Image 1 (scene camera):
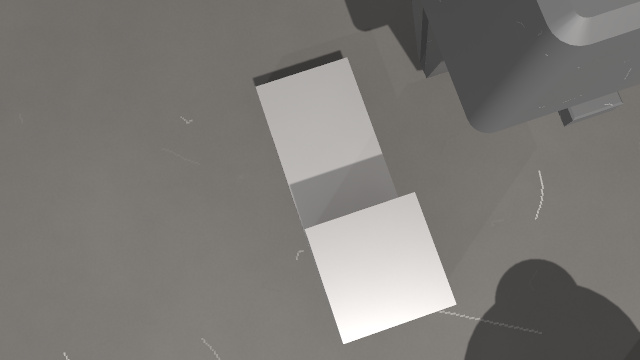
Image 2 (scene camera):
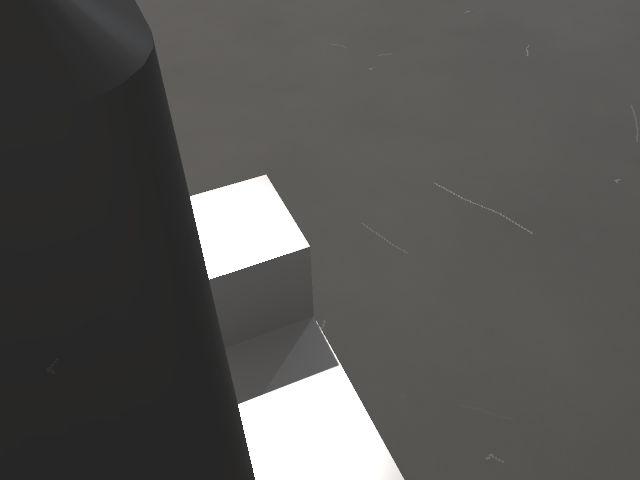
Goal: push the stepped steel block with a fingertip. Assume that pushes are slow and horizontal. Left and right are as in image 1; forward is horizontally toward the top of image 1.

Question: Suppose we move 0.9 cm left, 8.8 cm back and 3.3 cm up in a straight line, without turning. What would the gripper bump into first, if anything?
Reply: The stepped steel block
